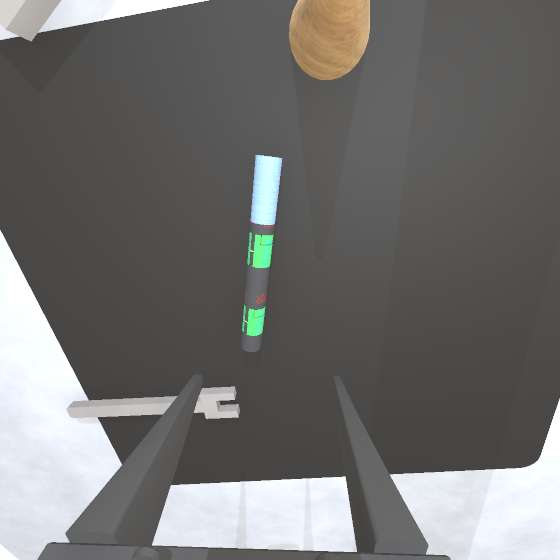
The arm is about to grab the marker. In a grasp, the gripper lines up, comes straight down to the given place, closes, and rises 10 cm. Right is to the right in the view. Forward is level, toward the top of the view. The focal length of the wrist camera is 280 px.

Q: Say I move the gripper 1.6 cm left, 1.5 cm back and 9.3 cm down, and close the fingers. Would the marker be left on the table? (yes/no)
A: no
